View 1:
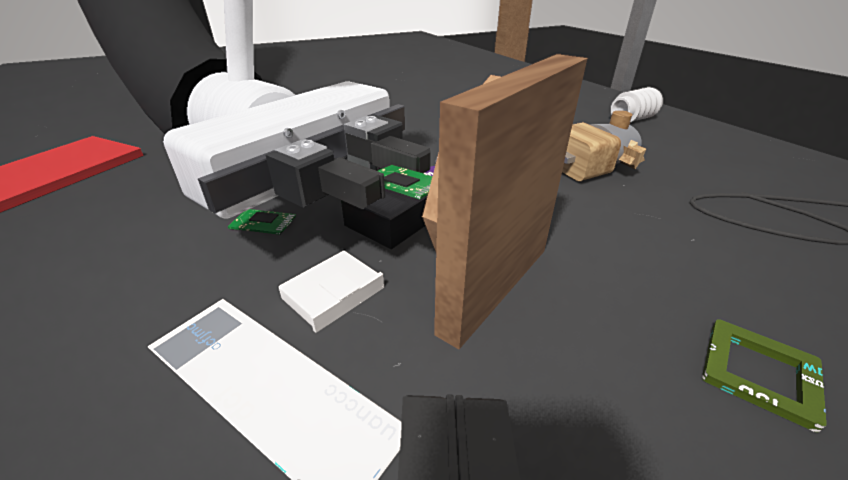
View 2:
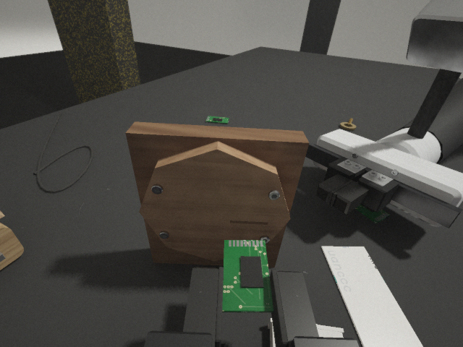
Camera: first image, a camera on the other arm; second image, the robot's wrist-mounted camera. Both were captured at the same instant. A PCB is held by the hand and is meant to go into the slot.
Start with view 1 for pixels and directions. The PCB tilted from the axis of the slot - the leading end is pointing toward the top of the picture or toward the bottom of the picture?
up
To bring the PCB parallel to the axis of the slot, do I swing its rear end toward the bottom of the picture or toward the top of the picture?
up
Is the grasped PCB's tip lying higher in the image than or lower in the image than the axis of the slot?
higher
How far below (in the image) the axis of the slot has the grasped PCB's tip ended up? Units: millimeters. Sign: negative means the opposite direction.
-2
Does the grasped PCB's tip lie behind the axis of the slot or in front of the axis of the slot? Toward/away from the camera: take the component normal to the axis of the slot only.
behind
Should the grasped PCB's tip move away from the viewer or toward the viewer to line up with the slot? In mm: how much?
toward, 2 mm
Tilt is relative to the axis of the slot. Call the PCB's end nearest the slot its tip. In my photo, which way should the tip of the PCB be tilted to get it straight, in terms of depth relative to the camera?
Away from the camera
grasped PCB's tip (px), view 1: (435, 189)
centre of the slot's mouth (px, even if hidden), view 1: (456, 202)
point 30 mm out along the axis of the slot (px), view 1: (400, 181)
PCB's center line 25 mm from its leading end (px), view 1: (391, 176)
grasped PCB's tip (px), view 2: (244, 240)
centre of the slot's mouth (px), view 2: (249, 222)
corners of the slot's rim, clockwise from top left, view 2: (230, 220), (268, 222), (267, 224), (230, 223)
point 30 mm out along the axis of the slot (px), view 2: (252, 270)
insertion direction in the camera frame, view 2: [0.01, -0.58, 0.81]
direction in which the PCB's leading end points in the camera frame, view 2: [0.01, -0.63, 0.78]
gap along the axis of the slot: 13 mm
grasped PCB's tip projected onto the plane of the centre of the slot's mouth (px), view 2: (243, 222)
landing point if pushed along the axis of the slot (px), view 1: (460, 198)
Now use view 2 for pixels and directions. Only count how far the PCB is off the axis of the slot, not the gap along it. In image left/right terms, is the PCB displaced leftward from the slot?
Yes
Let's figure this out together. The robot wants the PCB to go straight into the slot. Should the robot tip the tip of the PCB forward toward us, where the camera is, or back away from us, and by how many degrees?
Back away from us, 3.5 degrees.
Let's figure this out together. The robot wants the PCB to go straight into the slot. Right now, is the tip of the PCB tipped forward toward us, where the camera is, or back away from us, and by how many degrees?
Forward toward us, 3.5 degrees.
